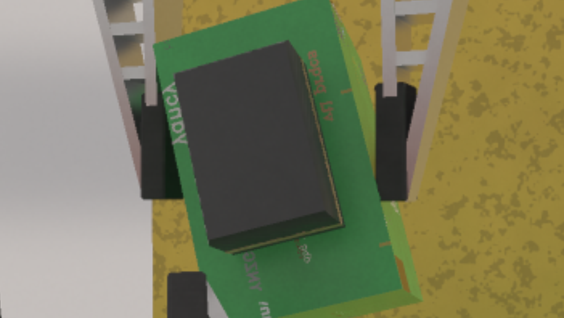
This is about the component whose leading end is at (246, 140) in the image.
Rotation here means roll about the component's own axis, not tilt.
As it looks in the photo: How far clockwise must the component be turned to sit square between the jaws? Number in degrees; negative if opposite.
16

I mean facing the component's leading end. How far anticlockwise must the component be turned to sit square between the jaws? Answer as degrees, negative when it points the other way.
-16

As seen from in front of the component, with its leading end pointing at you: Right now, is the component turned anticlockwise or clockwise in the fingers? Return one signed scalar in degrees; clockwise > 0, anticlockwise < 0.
-16

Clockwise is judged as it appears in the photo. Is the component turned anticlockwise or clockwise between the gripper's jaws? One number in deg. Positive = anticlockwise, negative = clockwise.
16
